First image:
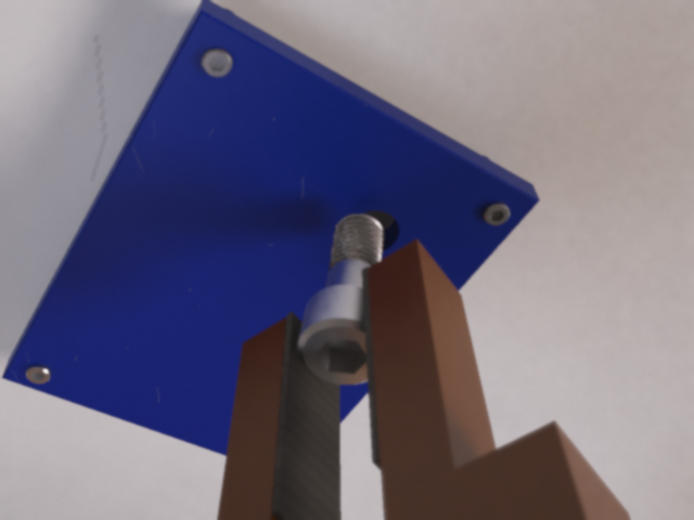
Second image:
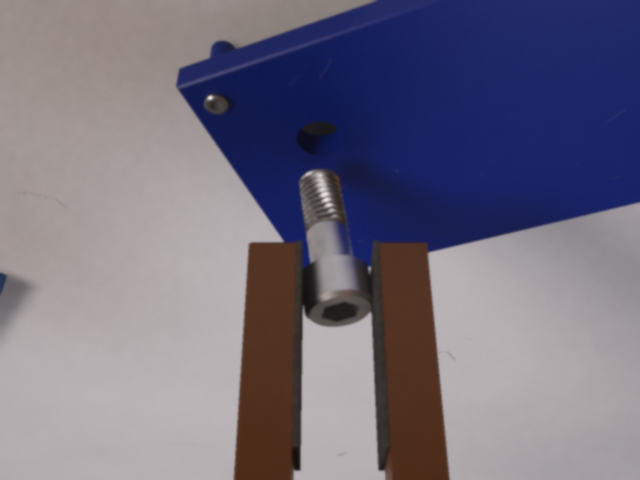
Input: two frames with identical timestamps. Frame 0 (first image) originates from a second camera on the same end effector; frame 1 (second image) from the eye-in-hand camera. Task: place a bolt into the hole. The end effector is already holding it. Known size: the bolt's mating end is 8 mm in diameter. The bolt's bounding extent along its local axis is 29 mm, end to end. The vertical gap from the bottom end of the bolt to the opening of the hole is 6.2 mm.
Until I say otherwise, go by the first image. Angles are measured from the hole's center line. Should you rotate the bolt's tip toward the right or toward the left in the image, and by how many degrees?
Toward the left, 8.9°

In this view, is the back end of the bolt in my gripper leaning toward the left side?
Yes

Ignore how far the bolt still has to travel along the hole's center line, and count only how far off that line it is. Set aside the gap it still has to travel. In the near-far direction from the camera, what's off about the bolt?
It's too near the camera.
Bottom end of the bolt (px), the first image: [359, 232]
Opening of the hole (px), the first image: [373, 232]
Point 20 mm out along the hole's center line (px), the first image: [385, 307]
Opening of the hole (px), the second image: [319, 138]
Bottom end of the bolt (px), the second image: [318, 180]
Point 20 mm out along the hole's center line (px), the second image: [319, 217]
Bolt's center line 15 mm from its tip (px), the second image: [329, 244]
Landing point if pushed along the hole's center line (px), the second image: [319, 158]
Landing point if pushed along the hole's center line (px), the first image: [356, 211]

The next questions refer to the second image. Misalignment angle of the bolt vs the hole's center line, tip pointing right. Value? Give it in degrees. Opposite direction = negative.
-7.5

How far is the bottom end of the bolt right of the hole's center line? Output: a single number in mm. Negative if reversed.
-0.1
